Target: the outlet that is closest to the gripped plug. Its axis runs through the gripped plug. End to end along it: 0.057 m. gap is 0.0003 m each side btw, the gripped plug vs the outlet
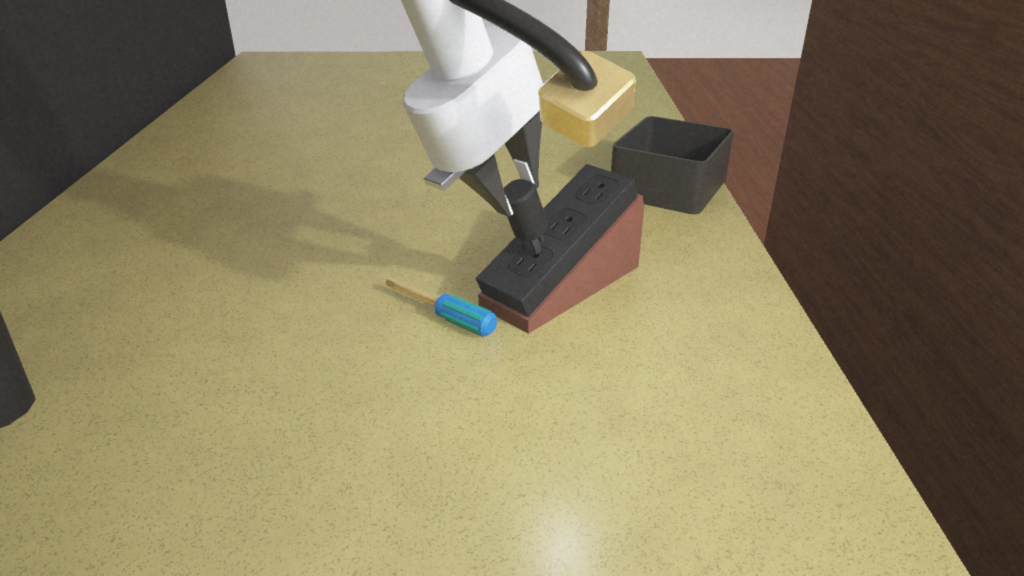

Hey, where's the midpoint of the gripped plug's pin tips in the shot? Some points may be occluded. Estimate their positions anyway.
[536, 245]
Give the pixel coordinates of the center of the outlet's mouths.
[530, 260]
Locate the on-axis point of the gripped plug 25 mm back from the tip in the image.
[528, 221]
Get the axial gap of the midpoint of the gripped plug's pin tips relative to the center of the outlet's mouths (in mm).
2 mm
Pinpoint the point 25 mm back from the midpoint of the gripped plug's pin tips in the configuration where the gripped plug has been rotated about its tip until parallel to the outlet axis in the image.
[528, 222]
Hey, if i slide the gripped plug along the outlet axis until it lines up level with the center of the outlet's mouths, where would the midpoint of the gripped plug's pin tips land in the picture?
[537, 246]
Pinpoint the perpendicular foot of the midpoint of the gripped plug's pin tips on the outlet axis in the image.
[529, 258]
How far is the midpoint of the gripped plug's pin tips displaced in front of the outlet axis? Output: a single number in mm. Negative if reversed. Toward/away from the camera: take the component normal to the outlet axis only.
-11
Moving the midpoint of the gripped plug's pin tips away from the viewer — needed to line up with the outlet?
No
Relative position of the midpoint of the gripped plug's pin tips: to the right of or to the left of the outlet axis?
Right
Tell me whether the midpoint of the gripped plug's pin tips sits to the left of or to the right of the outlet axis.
Right
